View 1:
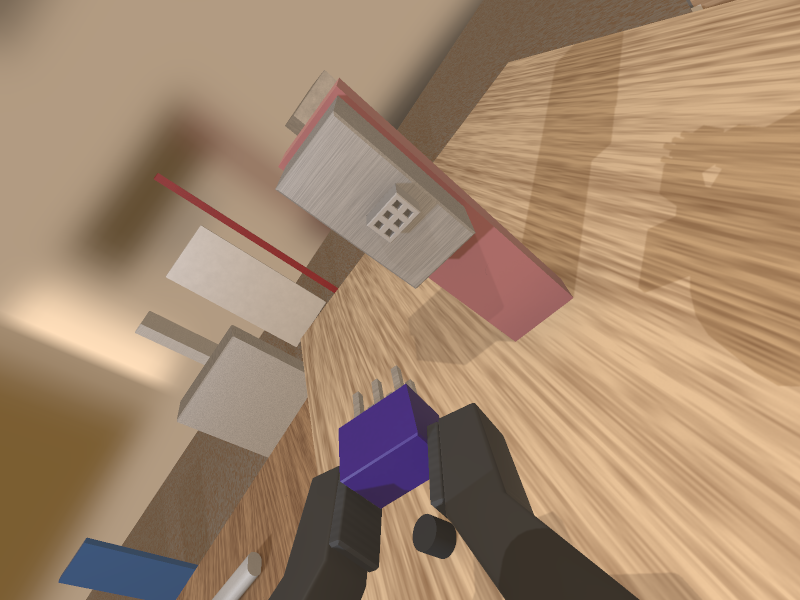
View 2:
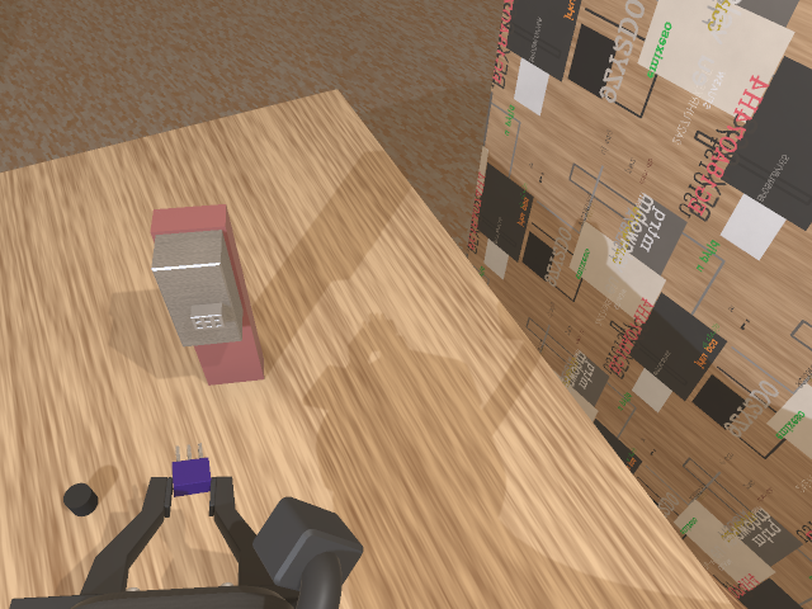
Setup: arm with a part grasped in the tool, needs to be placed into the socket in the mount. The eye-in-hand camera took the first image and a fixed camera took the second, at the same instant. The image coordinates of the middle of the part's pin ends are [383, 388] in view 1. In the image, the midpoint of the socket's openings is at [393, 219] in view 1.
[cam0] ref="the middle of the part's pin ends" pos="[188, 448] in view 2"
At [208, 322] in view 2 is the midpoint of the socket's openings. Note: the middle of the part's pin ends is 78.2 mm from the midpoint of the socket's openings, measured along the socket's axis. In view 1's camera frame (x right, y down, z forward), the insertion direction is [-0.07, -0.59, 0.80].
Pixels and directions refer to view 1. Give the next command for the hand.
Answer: Tilt the part's rear end 5° left and 6° away from the camera, pivoting on its tip. Roll it 13° counterclockwise, as seen from its rear end. Shift the part 6.0 mm right and 1.5 mm toward the camera. Then push it straight in.
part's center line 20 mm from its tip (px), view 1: [397, 467]
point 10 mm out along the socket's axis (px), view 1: [394, 232]
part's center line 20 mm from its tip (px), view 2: [192, 486]
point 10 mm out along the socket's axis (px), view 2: [207, 337]
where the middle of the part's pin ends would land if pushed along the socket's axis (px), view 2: [197, 320]
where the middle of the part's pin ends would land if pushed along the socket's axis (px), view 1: [377, 224]
